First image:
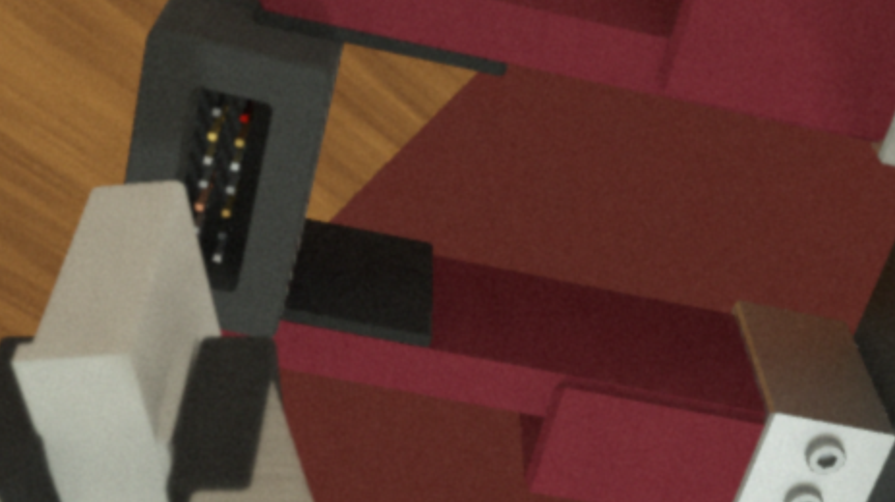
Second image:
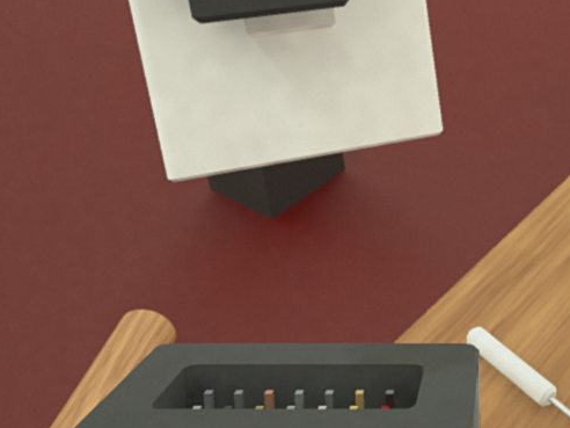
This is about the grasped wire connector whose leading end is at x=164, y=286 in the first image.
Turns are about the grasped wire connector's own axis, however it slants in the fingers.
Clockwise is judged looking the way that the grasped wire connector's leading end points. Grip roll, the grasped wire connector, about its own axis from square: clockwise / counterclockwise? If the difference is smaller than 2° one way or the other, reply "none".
counterclockwise
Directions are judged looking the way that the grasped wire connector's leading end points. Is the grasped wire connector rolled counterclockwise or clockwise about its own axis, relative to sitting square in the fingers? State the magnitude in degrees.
counterclockwise, 5.2°
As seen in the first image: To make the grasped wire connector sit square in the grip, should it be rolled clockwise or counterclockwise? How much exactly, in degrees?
clockwise, 5.2°
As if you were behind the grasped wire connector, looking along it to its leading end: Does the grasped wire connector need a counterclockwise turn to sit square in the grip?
no
